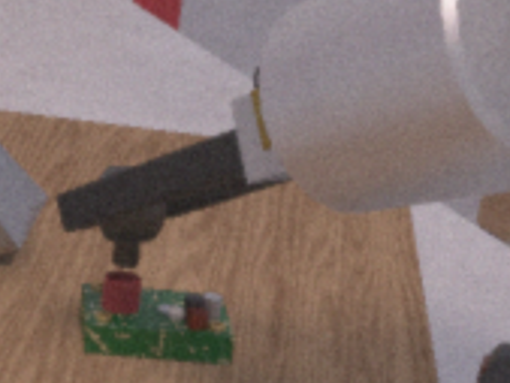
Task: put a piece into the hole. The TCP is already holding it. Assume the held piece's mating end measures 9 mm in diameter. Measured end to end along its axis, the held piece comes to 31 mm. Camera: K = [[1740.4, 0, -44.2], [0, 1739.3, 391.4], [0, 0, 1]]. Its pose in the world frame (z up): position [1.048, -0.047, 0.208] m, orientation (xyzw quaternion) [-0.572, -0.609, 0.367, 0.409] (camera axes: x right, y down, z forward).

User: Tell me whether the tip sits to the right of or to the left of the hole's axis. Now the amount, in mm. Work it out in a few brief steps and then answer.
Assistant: Tip at [125, 264], hole at [123, 276]
Gap along the axis ≈ 4.2 mm
Pushed straight in, it lands at [123, 276]
Its miss has a component of 0.3 px right
Scale that way ≈ 3.07 px/mm
Offset = 0.3 / 3.07 = 0.1 mm
=> right, 0.1 mm
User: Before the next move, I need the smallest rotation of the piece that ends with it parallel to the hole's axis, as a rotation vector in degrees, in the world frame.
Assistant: [-3, -1, 0]
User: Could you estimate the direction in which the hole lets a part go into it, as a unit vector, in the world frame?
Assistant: [0.00, 0.00, -1.00]
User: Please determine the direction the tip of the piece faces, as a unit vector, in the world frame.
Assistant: [-0.01, 0.05, -1.00]
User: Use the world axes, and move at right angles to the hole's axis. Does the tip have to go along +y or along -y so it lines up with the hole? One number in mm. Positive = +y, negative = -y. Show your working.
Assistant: Move right ≈ -0.1 mm, along [0.12, 0.99, 0.00]
Move to the far side ≈ -0.4 mm, along [-0.99, 0.12, 0.00]
y: -0.1 × 0.99 + -0.4 × 0.12 = -0.1 mm
=> -0.1
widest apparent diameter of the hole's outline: 31 px
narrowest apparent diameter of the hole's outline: 10 px
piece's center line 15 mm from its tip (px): [128, 220]
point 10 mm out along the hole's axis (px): [127, 247]
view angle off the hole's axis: 71°
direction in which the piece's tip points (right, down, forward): [-0.03, 0.91, 0.41]
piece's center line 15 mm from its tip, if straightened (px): [130, 220]
